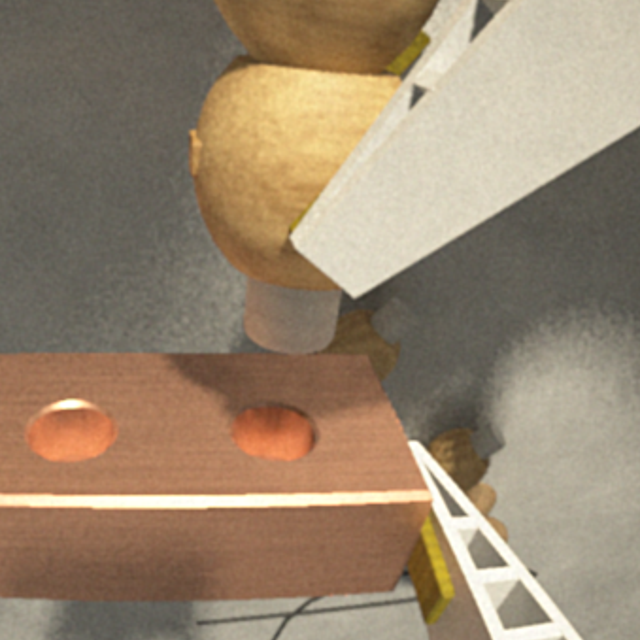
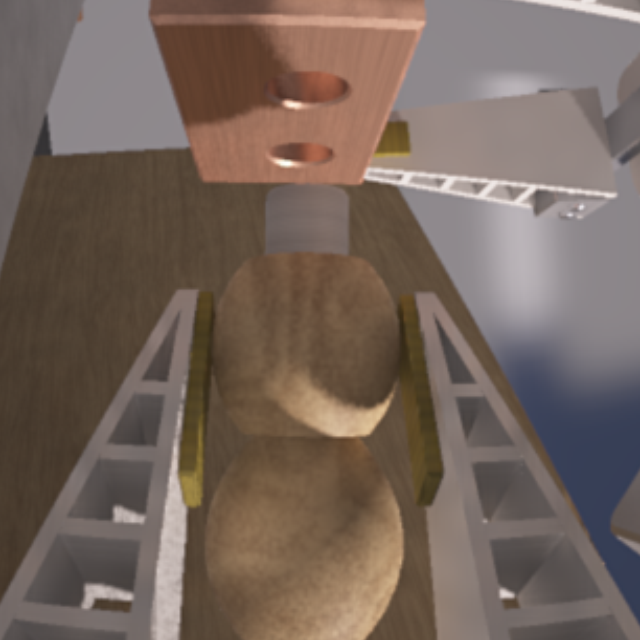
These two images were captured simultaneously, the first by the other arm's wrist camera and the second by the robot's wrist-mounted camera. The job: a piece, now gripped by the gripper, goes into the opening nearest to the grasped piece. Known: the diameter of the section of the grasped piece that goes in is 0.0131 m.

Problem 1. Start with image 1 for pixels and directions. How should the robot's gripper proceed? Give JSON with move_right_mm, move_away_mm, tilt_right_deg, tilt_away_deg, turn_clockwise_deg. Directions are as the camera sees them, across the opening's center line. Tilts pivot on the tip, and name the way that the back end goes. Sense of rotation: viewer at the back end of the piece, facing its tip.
{"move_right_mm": 0.0, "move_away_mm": 0.0, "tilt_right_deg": 0, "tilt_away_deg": 0, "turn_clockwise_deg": 0}
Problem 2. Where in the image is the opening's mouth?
(273, 429)
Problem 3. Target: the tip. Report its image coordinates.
(288, 330)
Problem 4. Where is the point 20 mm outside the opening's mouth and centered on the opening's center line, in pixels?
(289, 319)
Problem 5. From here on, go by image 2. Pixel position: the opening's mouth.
(307, 90)
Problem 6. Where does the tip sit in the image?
(307, 194)
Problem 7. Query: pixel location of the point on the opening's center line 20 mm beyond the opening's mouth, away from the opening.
(307, 205)
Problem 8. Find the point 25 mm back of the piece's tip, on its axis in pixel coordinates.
(306, 352)
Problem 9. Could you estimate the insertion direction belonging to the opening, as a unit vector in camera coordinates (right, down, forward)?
[0.01, -0.98, 0.21]
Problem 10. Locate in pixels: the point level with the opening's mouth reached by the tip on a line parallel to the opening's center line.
(307, 90)
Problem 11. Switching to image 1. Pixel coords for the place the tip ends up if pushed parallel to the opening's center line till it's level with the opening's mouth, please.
(273, 429)
